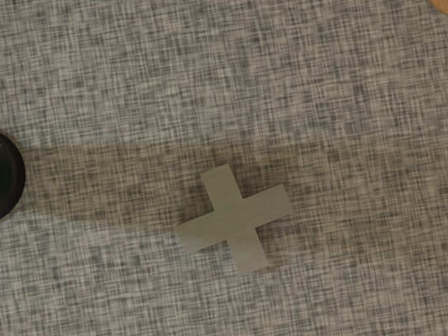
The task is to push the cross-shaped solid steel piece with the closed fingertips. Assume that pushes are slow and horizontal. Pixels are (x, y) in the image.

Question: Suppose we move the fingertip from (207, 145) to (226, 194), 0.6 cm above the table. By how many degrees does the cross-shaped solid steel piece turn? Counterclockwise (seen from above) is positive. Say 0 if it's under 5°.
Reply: 0
